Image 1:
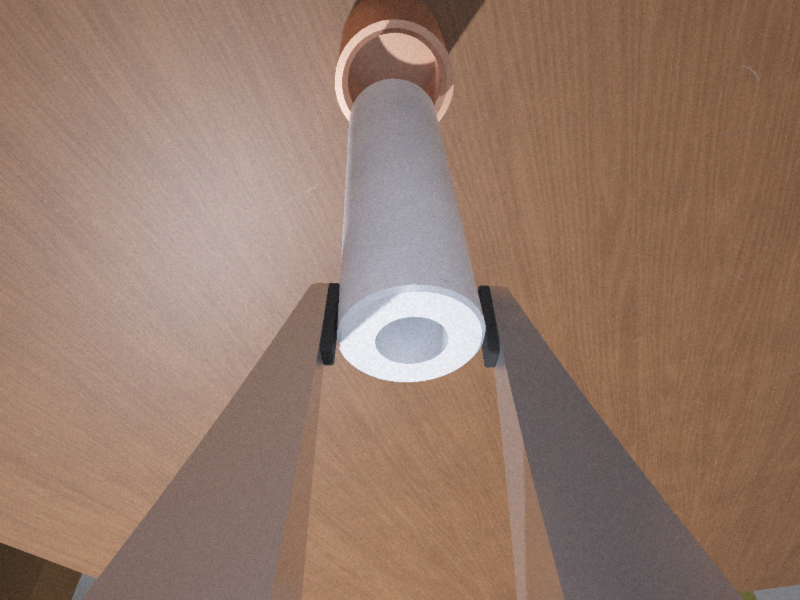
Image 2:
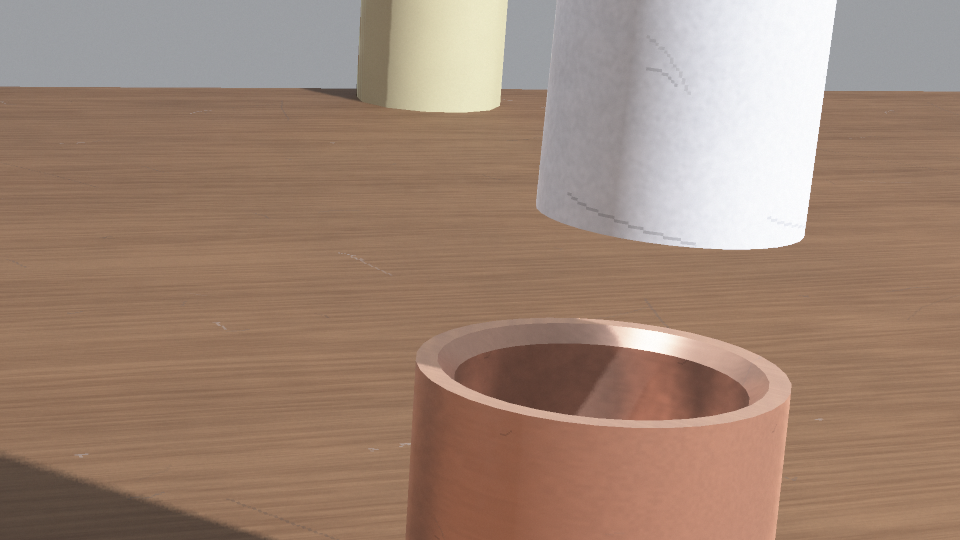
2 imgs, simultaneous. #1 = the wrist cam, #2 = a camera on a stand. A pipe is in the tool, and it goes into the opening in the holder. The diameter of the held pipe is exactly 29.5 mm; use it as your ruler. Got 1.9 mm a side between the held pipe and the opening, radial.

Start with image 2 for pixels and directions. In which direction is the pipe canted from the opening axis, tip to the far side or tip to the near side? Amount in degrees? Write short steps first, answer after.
Tip at [669, 218]
20 mm back along its center line: [691, 35]
If it were straight, that would be at [685, 35]
The difference has a component of 0.2 px to the far side
At about 0.97 px/mm, that's 0.2 / 0.97 = 0.2 mm
Its rear end leans asin(0.2 / 20) = 1° that way, so its tip points to the near side
Final answer: 1° to the near side

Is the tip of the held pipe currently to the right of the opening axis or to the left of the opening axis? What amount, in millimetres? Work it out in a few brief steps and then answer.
Tip at [669, 218], opening at [602, 367]
Gap along the axis ≈ 17.7 mm
Pushed straight in, it lands at [655, 372]
Its miss has a component of 52.9 px right
Scale that way ≈ 8.95 px/mm
Offset = 52.9 / 8.95 = 5.9 mm
Final answer: 5.9 mm right

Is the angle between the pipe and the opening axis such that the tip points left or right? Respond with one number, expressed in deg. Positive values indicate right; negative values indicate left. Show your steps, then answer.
Tip at [669, 218]
20 mm back along its center line: [691, 35]
If it were straight, that would be at [685, 35]
The difference has a component of 5.5 px right
At about 9.38 px/mm, that's 5.5 / 9.38 = 0.6 mm
Its rear end leans asin(0.6 / 20) = 2° that way, so its tip points left
Final answer: -2
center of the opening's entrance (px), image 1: [394, 86]
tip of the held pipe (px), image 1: [393, 123]
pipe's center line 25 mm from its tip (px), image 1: [396, 161]
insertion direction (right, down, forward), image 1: [-0.04, -0.69, 0.72]
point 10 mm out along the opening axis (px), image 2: [609, 281]
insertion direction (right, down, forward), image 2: [-0.06, 0.97, 0.24]
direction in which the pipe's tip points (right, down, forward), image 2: [-0.09, 0.97, 0.23]
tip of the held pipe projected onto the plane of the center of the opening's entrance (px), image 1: [391, 103]
